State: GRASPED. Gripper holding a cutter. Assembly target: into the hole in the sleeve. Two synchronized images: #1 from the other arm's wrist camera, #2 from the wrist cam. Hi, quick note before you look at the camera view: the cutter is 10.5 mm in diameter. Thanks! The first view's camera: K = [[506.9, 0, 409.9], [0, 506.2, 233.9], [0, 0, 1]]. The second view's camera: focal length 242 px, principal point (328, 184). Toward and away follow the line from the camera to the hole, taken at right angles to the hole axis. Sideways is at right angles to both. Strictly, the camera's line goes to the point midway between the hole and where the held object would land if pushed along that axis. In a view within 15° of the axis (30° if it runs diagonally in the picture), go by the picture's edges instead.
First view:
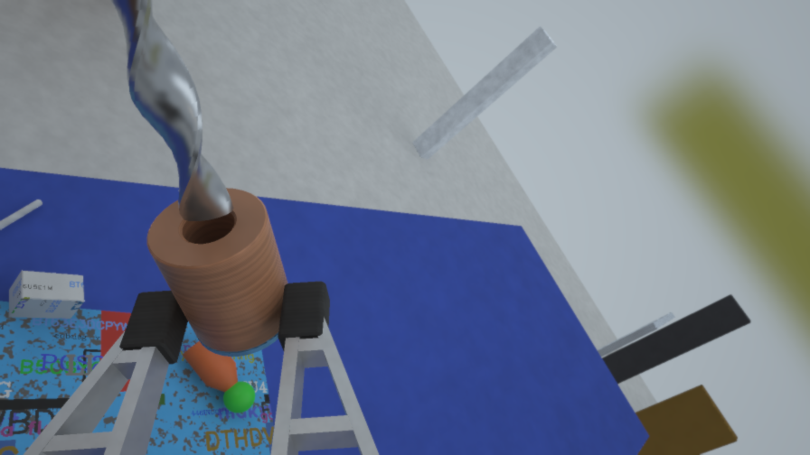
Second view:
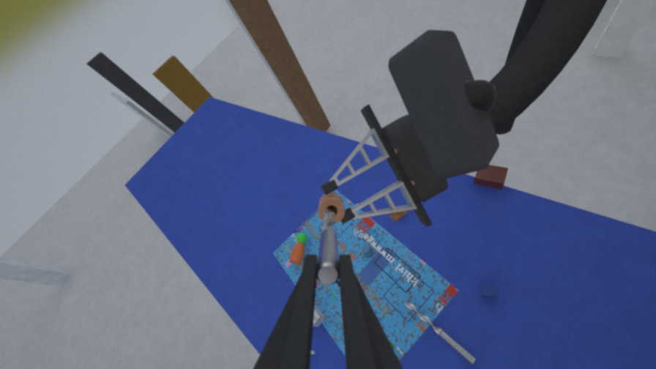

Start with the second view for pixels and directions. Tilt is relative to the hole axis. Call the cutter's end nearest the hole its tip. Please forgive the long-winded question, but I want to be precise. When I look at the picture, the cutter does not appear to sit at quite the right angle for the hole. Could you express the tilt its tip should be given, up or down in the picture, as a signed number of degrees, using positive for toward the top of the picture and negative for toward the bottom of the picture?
+1.5°
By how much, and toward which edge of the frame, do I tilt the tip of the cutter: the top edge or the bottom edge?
1.5° toward the top edge
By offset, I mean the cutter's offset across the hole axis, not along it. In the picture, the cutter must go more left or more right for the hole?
More right
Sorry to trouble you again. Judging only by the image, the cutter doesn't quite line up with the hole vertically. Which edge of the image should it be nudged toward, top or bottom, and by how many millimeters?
Top, 1 mm
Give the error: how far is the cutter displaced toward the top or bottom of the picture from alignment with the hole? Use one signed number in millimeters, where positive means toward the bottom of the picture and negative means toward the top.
+1 mm
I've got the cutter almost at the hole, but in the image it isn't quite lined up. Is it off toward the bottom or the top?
bottom
